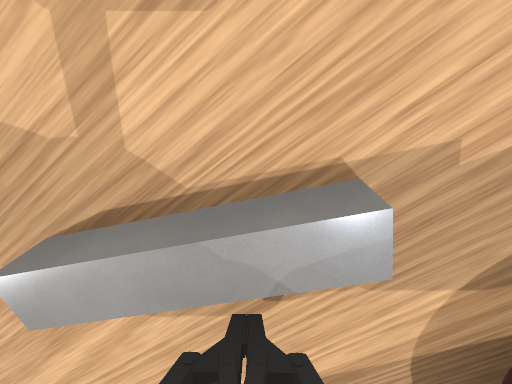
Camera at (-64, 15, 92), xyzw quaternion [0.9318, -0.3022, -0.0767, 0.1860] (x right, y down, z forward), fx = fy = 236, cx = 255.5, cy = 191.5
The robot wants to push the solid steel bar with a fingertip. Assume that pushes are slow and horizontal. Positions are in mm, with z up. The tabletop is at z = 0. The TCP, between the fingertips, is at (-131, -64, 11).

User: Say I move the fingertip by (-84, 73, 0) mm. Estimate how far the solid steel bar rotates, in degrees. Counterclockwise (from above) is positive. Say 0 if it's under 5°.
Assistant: 0

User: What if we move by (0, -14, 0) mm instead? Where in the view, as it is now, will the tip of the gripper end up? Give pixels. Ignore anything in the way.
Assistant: (264, 337)
